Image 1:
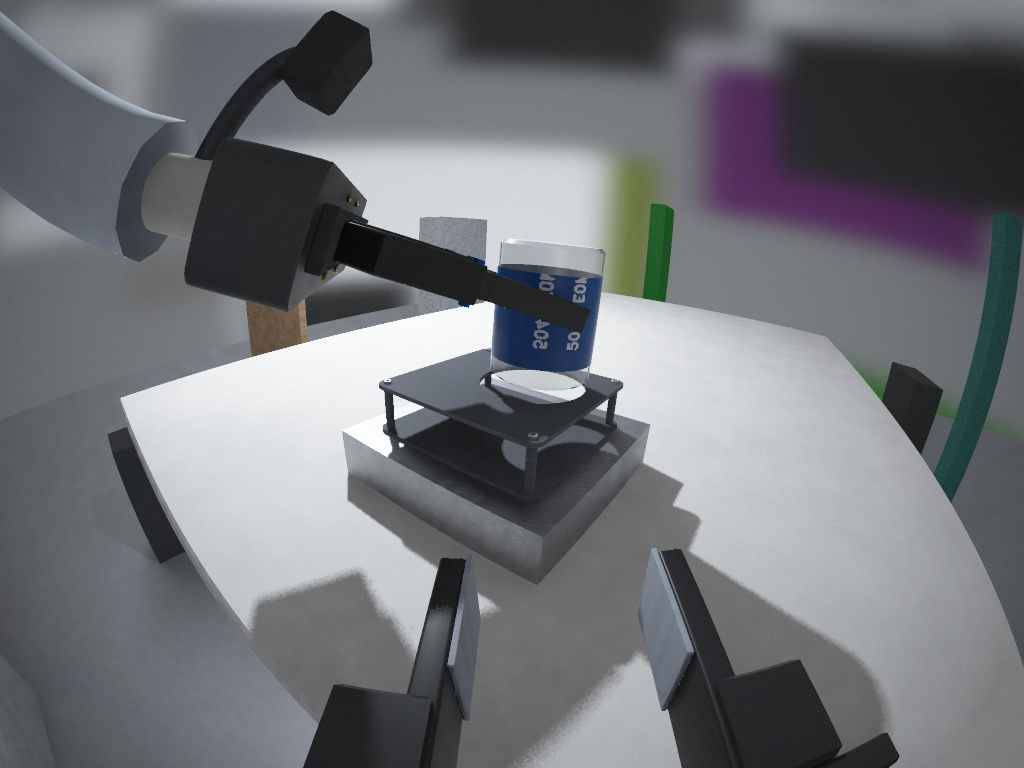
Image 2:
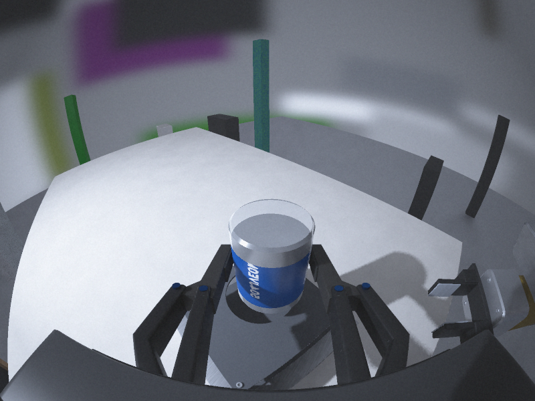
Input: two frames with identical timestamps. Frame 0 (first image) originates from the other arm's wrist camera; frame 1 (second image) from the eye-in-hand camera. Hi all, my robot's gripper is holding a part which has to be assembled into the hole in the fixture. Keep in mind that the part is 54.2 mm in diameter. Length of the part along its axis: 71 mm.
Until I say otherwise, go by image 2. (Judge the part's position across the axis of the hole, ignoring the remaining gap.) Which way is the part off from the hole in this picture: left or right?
right
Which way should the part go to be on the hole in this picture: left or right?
left
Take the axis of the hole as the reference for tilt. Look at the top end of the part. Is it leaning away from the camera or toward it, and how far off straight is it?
Away from the camera, 2 degrees
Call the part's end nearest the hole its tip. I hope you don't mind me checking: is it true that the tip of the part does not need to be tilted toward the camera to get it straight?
Yes
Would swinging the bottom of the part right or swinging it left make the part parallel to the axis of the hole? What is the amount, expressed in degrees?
right, 1°
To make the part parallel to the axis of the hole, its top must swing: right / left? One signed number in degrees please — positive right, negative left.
-1
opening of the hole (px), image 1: (533,382)
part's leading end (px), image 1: (539,373)
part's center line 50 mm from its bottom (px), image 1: (549,282)
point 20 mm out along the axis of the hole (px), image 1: (535,349)
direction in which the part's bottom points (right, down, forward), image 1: [-0.09, 0.93, 0.35]
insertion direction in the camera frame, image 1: [-0.05, 0.94, 0.35]
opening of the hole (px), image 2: (260,292)
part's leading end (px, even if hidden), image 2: (270,287)
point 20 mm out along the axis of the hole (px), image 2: (259,279)
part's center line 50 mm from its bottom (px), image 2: (271,243)
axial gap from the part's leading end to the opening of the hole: 9 mm
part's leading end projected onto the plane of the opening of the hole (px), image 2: (270,292)
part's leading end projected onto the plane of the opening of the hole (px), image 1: (538,388)
